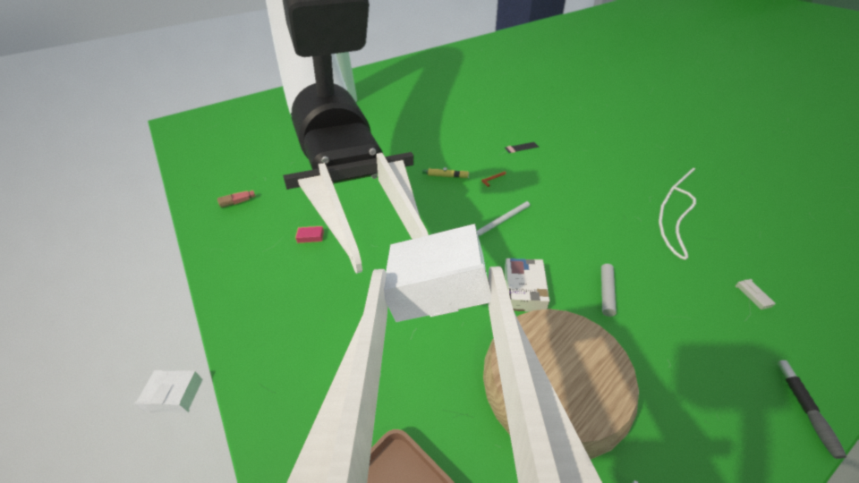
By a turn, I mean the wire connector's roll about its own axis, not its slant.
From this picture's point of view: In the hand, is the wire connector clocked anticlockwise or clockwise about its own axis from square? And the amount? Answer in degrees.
anticlockwise, 15 degrees
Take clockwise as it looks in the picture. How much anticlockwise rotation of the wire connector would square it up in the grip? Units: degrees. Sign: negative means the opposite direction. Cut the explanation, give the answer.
-15
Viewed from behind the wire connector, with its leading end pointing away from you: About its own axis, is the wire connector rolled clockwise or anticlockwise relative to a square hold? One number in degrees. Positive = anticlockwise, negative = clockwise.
15
